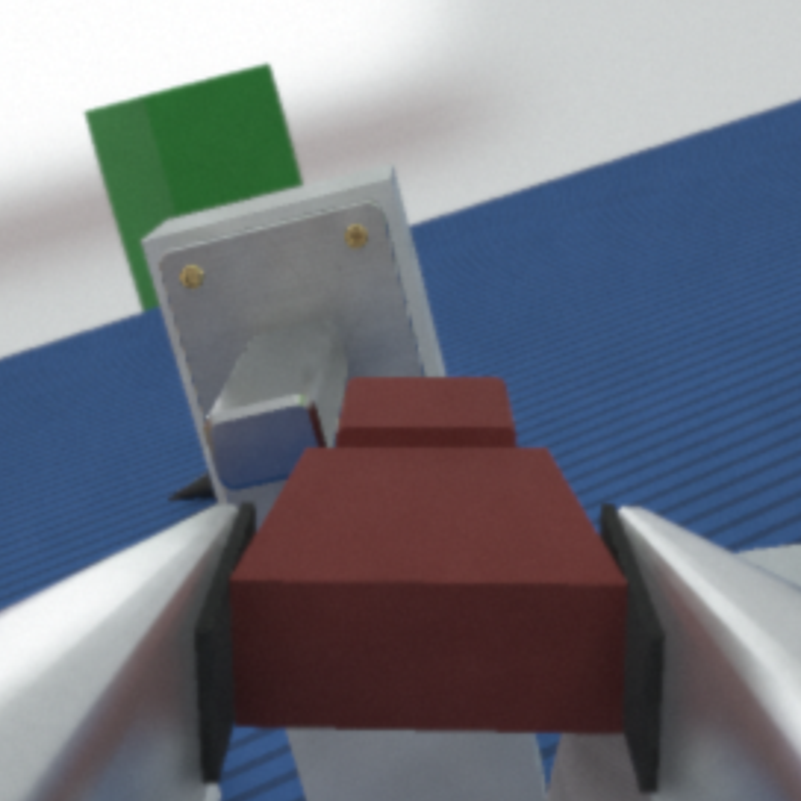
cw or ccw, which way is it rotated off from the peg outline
cw
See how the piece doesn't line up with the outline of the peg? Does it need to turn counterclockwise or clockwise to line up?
counterclockwise
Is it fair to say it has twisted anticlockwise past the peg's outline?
No
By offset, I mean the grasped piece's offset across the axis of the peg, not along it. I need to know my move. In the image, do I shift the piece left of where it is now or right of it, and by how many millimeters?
Left of it, 21.7 mm
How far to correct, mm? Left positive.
21.7 mm
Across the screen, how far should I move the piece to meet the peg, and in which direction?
21.7 mm to the left
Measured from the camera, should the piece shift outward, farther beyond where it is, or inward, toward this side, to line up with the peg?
Outward
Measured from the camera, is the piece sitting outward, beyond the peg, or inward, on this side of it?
Inward
